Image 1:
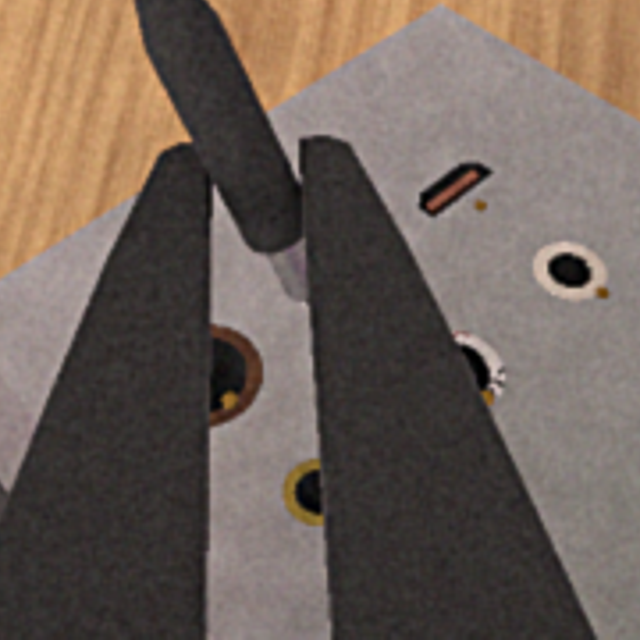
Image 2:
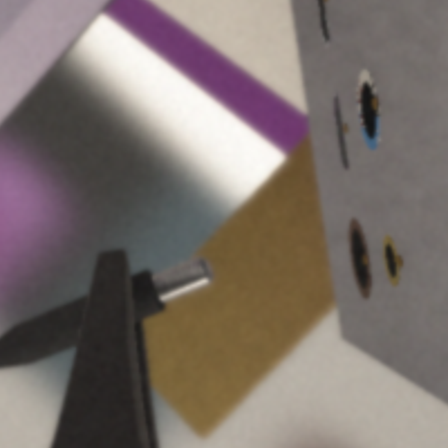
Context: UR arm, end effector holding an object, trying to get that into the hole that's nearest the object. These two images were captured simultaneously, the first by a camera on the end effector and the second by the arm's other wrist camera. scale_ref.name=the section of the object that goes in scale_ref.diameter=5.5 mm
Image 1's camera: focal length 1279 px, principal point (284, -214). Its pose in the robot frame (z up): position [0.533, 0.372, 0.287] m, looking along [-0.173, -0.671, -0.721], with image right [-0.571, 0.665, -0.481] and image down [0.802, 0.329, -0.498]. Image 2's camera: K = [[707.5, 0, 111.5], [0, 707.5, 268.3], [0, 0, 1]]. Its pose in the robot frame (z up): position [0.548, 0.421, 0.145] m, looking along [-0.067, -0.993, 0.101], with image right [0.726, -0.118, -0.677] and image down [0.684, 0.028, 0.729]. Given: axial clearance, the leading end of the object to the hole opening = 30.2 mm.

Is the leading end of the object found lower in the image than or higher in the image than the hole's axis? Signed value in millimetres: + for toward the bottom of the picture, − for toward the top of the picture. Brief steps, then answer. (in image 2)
Tip at (209, 267), hole at (391, 260)
Gap along the axis ≈ 30.2 mm
Pushed straight in, it lands at (381, 241)
Its miss has a component of 20.0 px toward the top of the picture
Scale that way ≈ 5.81 px/mm
Offset = 20.0 / 5.81 = 3.4 mm
So: -3.4

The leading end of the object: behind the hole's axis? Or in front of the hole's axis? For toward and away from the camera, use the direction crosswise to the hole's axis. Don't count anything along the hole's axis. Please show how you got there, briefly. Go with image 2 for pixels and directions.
Image 2: tip at (209, 267), hole at (391, 260)
Image 1: tip at (308, 286), hole at (318, 491)
Let g be the gap along the axis, d the offset away from image 2's camera, and s the offset downward in image 2
s ≈ -3.4 mm
In image 2 it looks 30.3 mm out along the axis: 0.97 g + 0.25 d = 30.3
In image 1 it looks -0.6 mm across the axis (right is positive): -0.7 d - 0.72 s = -0.6
Solving: g = 30.1 mm, d = 4.4 mm
So: behind

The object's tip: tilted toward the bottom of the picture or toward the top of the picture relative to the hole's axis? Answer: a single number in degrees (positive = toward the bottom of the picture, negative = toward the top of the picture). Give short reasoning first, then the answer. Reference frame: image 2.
Tip at (209, 267)
30 mm back along its center line: (67, 326)
If it were straight, that would be at (48, 291)
The difference has a component of 37.2 px toward the bottom of the picture
At about 5.28 px/mm, that's 37.2 / 5.28 = 7.0 mm
Its back end leans asin(7.0 / 30) = 13° that way, so its tip points toward the top of the picture
So: -13

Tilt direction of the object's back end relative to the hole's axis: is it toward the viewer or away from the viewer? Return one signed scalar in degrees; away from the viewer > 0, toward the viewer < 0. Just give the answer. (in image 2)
12
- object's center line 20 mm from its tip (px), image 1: (250, 169)
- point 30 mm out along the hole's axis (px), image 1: (314, 326)
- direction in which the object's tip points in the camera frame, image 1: [0.34, 0.83, 0.45]
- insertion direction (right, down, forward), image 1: [0.03, 0.89, 0.46]
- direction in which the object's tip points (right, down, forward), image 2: [0.87, -0.38, -0.31]
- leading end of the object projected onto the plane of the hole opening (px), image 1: (312, 451)

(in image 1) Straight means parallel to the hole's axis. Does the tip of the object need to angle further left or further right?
Further left

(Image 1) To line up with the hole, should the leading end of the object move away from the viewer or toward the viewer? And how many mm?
5.6 mm toward

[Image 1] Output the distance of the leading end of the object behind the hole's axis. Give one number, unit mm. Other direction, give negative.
5.6
